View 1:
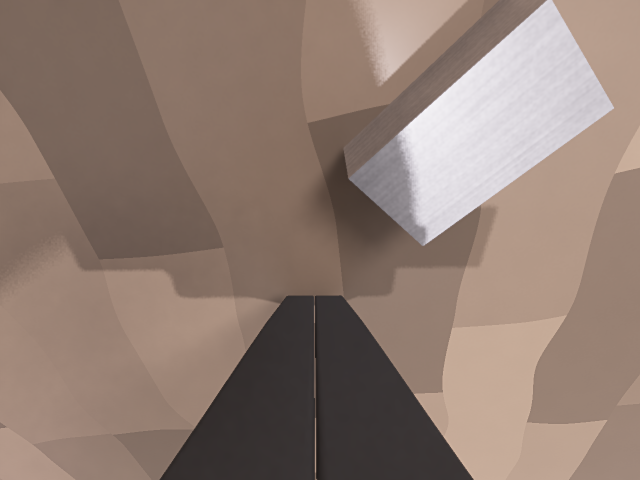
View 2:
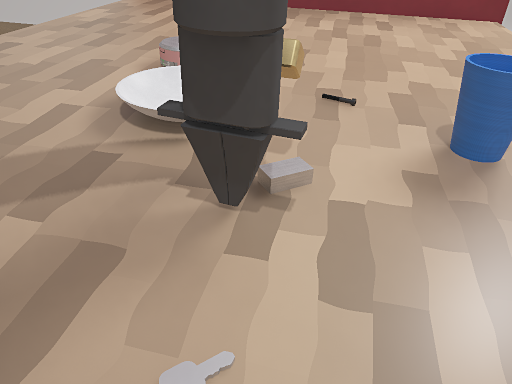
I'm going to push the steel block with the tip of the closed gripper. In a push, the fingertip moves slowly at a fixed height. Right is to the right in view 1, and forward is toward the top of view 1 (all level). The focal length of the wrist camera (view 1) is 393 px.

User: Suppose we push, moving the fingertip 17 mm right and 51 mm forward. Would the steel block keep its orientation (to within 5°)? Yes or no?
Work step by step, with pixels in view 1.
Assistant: The push goes from [314, 306] to [396, 128].
In view 1, it goes mostly up.
The center of mass is at [462, 130]. Projected to the push's height, it's at [457, 125].
The push's line passes left of the center of mass.
Pushing up, left of the center of mass, turns it clockwise.
Answer: No

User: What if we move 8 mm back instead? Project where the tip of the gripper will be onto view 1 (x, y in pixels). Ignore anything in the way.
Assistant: [316, 326]
